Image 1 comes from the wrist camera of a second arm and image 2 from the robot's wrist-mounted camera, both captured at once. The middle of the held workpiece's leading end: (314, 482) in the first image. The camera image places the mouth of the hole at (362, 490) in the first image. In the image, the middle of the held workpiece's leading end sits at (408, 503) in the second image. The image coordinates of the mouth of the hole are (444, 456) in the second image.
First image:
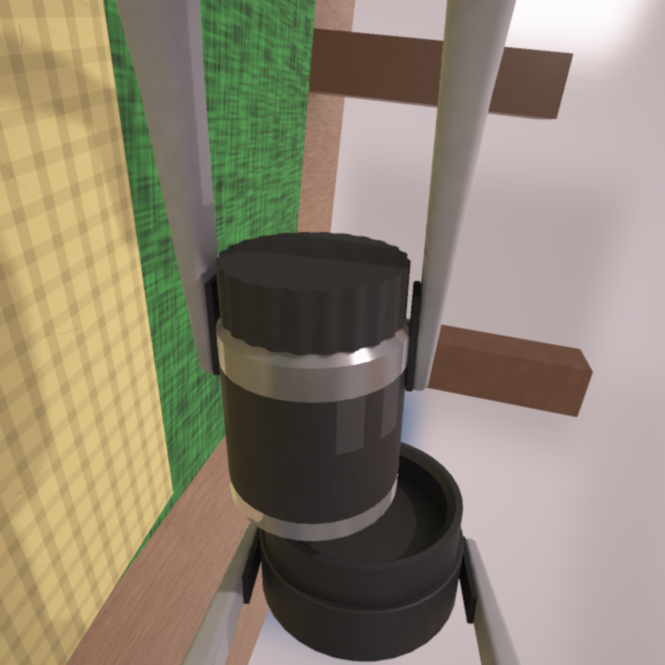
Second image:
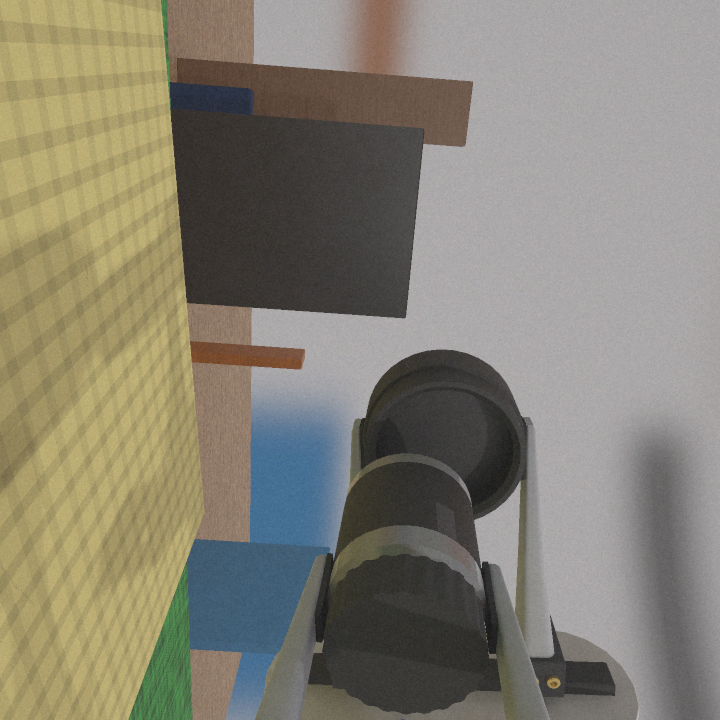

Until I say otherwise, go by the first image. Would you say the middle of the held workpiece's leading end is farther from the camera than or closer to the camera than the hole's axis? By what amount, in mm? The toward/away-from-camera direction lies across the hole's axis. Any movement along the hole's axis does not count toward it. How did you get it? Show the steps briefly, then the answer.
The first image: leading end at (314, 482), hole at (362, 490)
The second image: leading end at (408, 503), hole at (444, 456)
Let g be the gap along the axis, d the offset away from the first image's camera, and s the offset to the right in the first image
s ≈ -12.6 mm
In the first image it looks 1.1 mm out along the axis: 0.77 g + 0.63 d + 0.04 s = 1.1
In the second image it looks 14.3 mm out along the axis: 0.48 g - 0.88 d + 0.02 s = 14.3
Solving: g = 10.8 mm, d = -10.6 mm
So: closer, 10.6 mm

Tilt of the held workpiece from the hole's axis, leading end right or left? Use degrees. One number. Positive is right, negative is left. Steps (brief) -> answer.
Leading end at (314, 482)
50 mm back along its center line: (313, 291)
If it were straight, that would be at (315, 286)
The difference has a component of 0.7 px left
At about 4.87 px/mm, that's 0.7 / 4.87 = 0.1 mm
Its back end leans asin(0.1 / 50) = 0° that way
So: 0

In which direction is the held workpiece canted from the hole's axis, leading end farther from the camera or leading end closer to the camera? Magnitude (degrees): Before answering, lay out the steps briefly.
If it were straight, the held workpiece would be seen about 51° from end-on
It's seen about 48° from end-on
Its back end leans 51 - 48 = 3° closer to the camera, so its leading end points farther from the camera
So: farther, 3°

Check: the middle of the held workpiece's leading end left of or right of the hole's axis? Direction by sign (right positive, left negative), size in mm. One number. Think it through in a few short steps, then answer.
Leading end at (314, 482), hole at (362, 490)
Gap along the axis ≈ 10.7 mm
Pushed straight in, it lands at (313, 516)
Its miss has a component of 48.2 px left
Scale that way ≈ 3.82 px/mm
Offset = 48.2 / 3.82 = 12.6 mm
So: -12.6
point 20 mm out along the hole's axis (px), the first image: (366, 427)
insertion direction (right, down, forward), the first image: [-0.02, 0.92, 0.39]
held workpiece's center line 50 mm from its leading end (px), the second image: (405, 630)
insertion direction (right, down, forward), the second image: [0.09, -0.32, 0.94]
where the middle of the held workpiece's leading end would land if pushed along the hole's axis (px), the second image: (408, 486)
